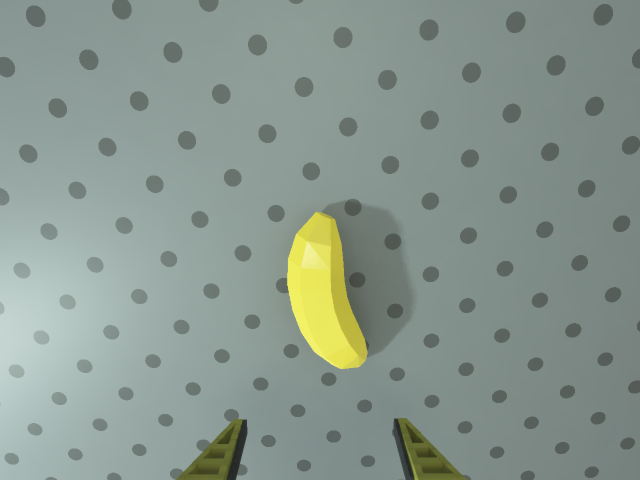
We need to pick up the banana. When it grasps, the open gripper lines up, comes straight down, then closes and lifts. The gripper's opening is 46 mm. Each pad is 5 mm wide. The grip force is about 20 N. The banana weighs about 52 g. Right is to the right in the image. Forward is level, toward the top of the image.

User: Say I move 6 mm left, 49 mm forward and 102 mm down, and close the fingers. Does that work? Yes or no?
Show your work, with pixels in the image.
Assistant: Open fingertips: (266, 214) and (349, 214)
Their height above the table: 18 mm
Way in: clear.
Between the pads: nothing. They close 7 mm to the side of it.
Answer: No

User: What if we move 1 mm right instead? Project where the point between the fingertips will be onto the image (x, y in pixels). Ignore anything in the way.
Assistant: (322, 425)

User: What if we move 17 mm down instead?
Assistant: (319, 390)
